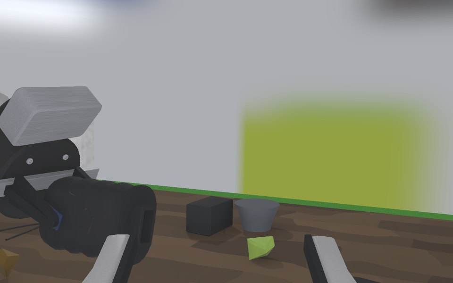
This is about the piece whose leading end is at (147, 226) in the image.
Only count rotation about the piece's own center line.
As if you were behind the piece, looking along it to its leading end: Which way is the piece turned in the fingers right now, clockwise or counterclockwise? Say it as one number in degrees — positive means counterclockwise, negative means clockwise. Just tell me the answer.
+13
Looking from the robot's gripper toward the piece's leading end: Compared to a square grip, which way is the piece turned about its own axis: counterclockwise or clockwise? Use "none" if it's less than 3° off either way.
Counterclockwise
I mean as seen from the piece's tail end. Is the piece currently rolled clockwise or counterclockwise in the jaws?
Counterclockwise
